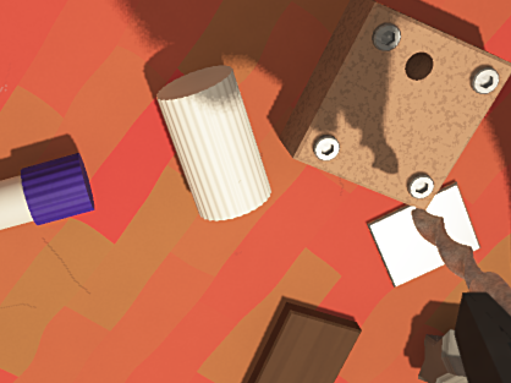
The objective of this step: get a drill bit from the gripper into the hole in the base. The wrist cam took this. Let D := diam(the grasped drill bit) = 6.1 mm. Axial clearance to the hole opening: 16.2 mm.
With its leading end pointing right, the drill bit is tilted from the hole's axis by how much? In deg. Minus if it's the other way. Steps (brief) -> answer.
Leading end at (422, 215)
30 mm back along its center line: (476, 276)
If it were straight, that would be at (480, 276)
The difference has a component of 3.6 px left
At about 5.21 px/mm, that's 3.6 / 5.21 = 0.7 mm
Its tail end leans asin(0.7 / 30) = 1° that way, so its leading end points right
=> 1

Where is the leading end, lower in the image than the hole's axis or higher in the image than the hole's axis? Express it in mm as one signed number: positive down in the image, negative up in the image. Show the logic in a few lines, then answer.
Leading end at (422, 215), hole at (419, 66)
Gap along the axis ≈ 16.2 mm
Pushed straight in, it lands at (397, 189)
Its miss has a component of 125.0 px down in the image
Scale that way ≈ 4.27 px/mm
Offset = 125.0 / 4.27 = 29.3 mm
=> 29.3

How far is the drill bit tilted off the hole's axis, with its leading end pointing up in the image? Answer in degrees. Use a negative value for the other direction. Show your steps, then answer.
Leading end at (422, 215)
30 mm back along its center line: (476, 276)
If it were straight, that would be at (480, 276)
The difference has a component of 0.1 px up in the image
At about 4.83 px/mm, that's 0.1 / 4.83 = 0.0 mm
Its tail end leans asin(0.0 / 30) = 0° that way
=> 0

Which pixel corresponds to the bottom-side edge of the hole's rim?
(416, 80)

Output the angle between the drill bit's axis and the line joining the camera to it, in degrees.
30

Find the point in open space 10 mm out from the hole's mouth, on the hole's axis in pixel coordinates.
(436, 76)
